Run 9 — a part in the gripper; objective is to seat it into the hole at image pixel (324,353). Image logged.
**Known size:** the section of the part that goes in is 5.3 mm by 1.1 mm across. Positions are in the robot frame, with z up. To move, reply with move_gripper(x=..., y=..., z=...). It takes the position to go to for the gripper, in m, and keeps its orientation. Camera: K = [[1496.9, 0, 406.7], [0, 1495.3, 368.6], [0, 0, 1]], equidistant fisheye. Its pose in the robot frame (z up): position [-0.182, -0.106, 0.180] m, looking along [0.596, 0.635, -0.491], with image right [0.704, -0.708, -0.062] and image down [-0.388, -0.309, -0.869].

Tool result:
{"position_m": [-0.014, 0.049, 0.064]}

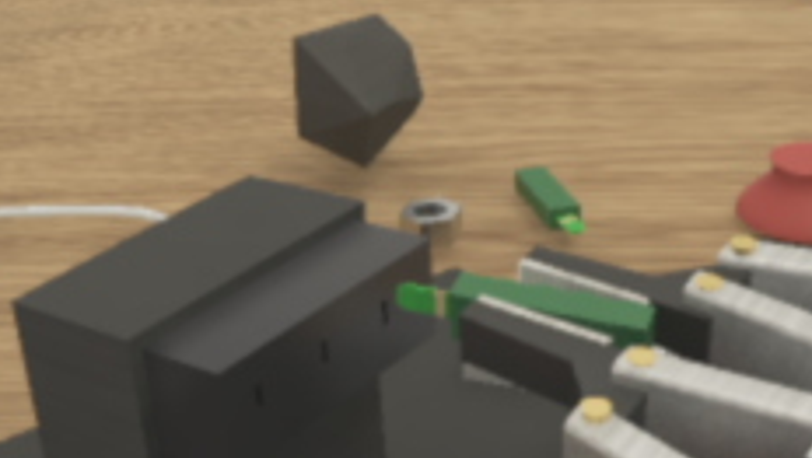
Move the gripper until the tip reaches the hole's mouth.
move_gripper(x=-0.023, y=0.059, z=0.053)
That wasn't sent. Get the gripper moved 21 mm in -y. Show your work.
Now at [-0.014, 0.049, 0.064]
Move by [0.000, -0.021, 0.000]
x: -0.014 + 0.000 = -0.014
y: 0.049 - 0.021 = 0.028
z: 0.064 + 0.000 = 0.064
Answer: move_gripper(x=-0.014, y=0.028, z=0.064)
